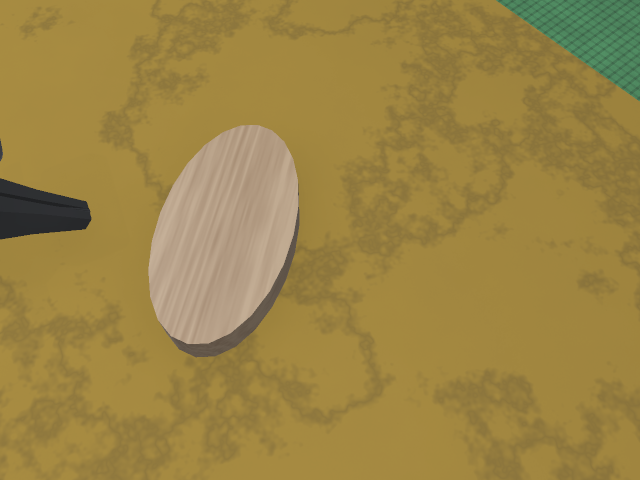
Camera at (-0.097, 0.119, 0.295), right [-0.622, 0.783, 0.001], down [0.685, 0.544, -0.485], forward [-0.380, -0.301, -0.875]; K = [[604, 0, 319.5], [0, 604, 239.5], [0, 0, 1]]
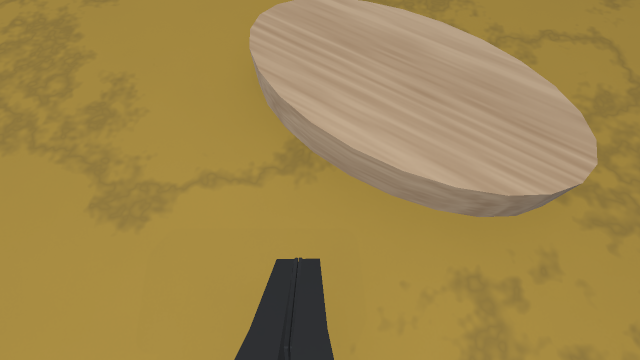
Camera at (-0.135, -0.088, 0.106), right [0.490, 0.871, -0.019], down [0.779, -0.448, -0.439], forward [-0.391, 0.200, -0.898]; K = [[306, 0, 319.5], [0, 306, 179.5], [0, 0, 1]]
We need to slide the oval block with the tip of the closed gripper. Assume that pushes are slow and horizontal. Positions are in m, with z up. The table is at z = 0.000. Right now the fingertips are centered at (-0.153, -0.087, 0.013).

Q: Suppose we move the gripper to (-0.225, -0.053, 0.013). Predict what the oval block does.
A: It slides, and turns clockwise by about 20° (seen from above).
